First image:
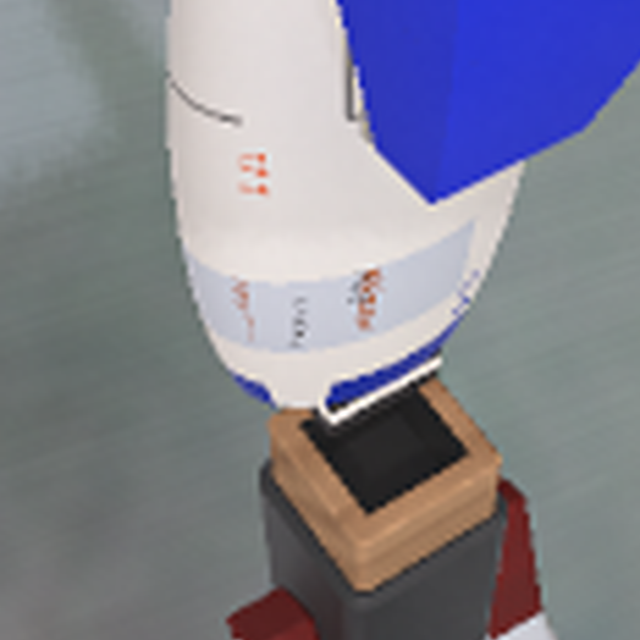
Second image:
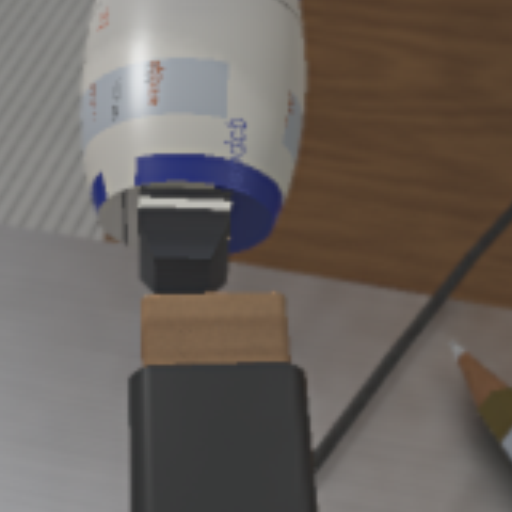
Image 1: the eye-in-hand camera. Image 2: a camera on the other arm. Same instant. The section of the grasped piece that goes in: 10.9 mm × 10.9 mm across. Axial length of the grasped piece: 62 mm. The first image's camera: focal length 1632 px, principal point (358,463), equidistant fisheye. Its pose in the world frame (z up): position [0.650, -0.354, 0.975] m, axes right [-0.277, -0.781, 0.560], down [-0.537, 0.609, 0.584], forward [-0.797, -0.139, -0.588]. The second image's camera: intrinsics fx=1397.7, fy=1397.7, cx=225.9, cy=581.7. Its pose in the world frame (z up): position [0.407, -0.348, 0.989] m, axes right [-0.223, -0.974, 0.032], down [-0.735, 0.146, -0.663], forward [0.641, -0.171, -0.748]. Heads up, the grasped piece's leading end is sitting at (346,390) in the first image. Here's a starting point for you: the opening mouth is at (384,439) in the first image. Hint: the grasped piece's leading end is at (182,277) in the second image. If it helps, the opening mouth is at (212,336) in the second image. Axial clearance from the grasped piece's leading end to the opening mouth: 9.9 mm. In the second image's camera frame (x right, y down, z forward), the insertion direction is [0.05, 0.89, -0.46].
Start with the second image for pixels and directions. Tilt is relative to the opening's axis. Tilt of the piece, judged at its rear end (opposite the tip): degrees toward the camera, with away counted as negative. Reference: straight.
-2°
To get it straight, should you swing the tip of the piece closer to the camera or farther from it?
farther
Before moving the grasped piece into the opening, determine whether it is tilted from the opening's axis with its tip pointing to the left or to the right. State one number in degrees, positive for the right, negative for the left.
-4
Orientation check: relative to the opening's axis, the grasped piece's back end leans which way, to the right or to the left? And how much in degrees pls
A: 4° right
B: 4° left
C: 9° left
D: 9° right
A
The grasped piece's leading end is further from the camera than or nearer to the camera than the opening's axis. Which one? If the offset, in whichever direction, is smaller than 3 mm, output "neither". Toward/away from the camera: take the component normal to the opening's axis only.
neither
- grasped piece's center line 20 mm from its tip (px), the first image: (355,239)
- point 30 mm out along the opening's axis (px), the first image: (388,246)
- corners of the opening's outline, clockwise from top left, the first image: (297,424), (400,365), (471,454), (367,517)
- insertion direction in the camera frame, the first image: [0.00, 0.47, 0.88]
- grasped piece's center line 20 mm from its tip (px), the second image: (189,157)
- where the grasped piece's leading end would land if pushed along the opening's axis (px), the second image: (185,344)
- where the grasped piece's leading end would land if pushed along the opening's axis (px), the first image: (347,445)
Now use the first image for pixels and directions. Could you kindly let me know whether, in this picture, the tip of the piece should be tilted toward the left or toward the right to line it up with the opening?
The tip should be tilted toward the right.
